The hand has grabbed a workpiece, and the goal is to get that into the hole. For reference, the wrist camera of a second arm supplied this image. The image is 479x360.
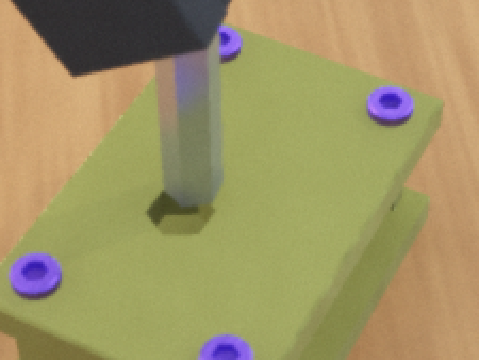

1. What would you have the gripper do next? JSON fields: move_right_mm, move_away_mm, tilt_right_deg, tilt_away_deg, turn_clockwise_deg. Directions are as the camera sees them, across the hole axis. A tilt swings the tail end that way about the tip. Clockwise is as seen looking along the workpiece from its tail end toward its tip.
{"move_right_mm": -1.8, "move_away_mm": -3.2, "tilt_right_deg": 0, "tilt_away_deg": 0, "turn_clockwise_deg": 8}
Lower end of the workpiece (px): (193, 186)
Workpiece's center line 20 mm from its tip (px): (188, 70)
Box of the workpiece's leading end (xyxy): [165, 166, 222, 207]
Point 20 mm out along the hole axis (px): (173, 96)
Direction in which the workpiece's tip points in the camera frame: [0.00, 0.67, 0.75]
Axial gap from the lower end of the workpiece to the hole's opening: 1 mm
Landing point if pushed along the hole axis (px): (193, 191)
